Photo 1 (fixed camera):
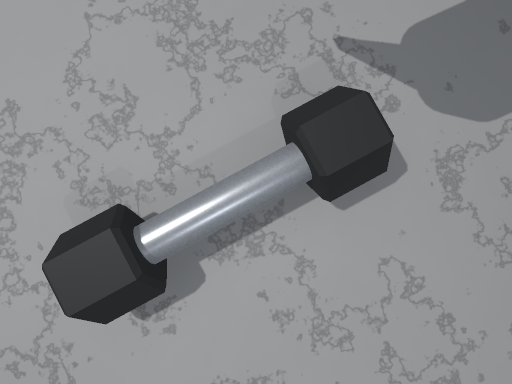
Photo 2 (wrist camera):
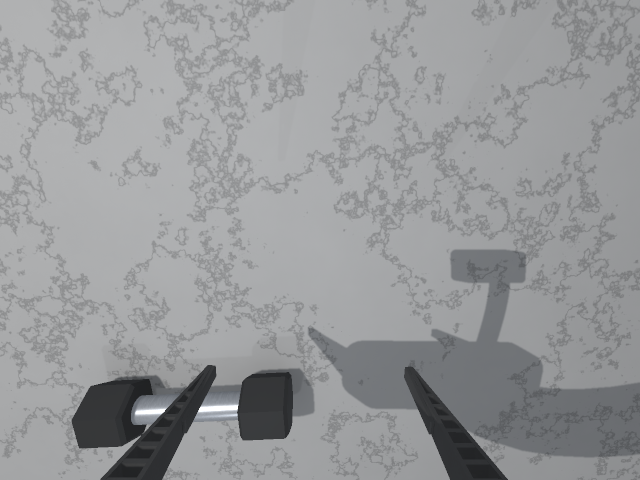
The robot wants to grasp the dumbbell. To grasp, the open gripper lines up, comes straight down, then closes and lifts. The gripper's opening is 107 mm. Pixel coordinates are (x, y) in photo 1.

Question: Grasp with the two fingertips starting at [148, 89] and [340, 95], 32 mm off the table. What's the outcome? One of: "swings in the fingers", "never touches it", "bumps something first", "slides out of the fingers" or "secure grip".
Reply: bumps something first
